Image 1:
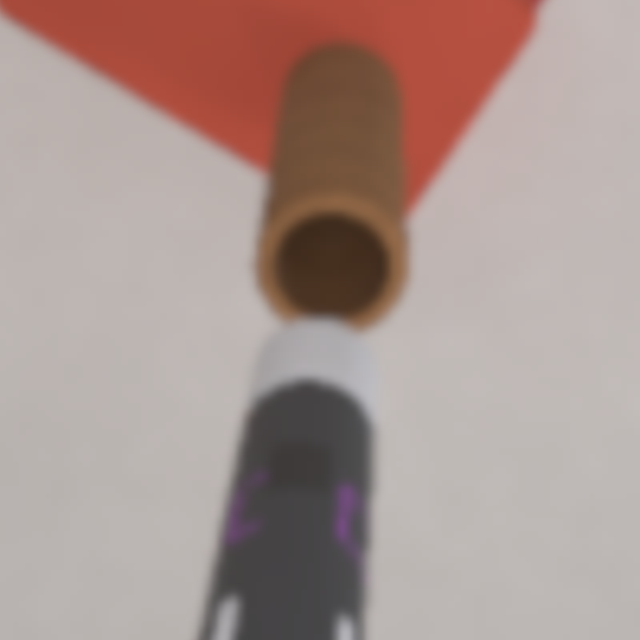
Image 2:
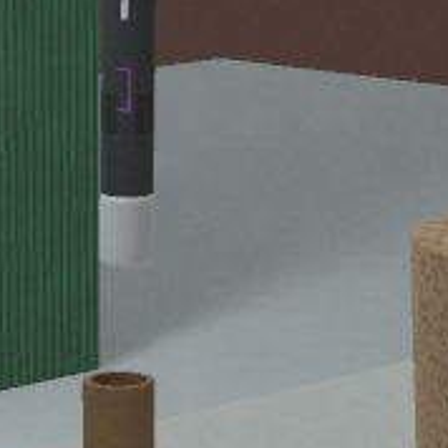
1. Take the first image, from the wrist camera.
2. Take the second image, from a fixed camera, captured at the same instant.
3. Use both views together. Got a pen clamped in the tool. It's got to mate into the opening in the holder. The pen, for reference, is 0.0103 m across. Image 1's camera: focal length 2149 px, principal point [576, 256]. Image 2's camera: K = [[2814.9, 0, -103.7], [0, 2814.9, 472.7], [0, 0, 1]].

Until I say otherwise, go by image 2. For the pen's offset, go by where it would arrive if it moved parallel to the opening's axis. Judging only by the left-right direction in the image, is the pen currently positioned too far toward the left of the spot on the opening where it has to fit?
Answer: No
